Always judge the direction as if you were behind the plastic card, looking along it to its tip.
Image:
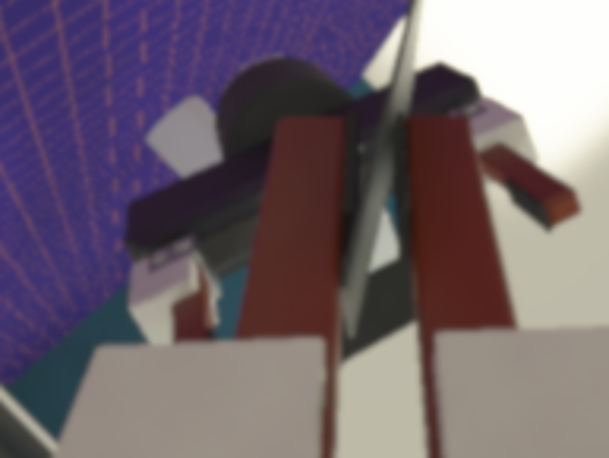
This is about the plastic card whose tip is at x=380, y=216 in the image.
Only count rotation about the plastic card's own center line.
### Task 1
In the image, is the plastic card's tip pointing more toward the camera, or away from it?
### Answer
away
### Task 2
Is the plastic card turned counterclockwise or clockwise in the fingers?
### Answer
clockwise
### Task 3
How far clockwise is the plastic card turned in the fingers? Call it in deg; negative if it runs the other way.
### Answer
+14
